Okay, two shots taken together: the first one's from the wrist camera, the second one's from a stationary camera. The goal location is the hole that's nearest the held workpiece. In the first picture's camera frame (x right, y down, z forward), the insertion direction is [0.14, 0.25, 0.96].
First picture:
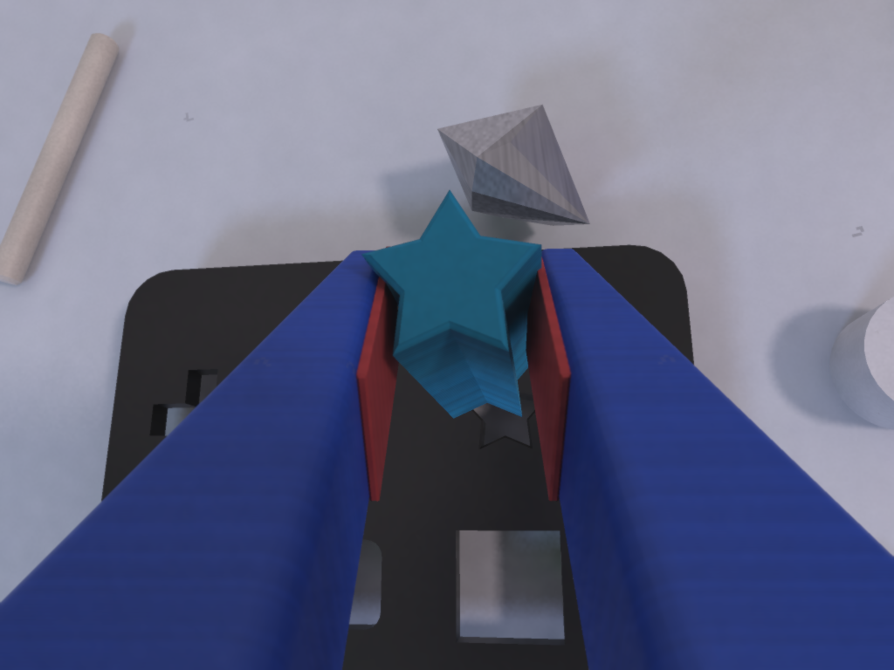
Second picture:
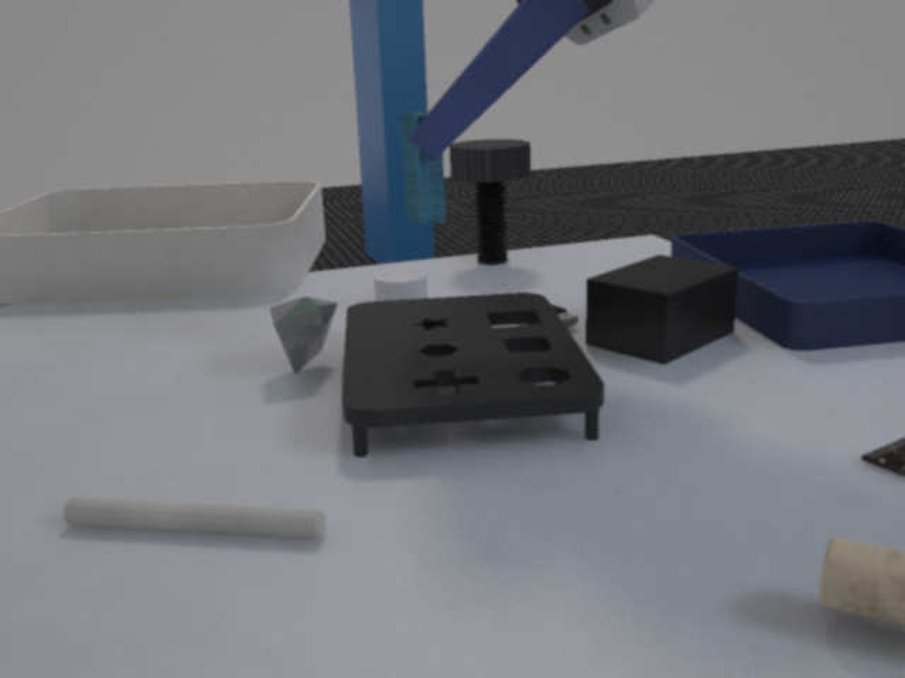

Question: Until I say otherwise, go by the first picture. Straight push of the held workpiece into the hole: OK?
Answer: Yes. It's lined up and straight, so slide it straight in.

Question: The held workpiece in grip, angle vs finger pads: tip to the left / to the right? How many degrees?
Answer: Right, 6°
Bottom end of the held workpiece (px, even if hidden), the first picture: [487, 372]
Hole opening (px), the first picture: [504, 412]
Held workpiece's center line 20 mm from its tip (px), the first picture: [474, 339]
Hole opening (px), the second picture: [432, 323]
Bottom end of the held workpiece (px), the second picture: [427, 221]
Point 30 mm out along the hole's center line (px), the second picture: [429, 255]
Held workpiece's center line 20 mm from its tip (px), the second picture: [425, 172]
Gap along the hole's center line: 44.3 mm
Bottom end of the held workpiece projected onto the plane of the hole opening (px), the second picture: [432, 323]
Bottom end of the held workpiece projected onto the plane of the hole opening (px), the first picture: [504, 412]
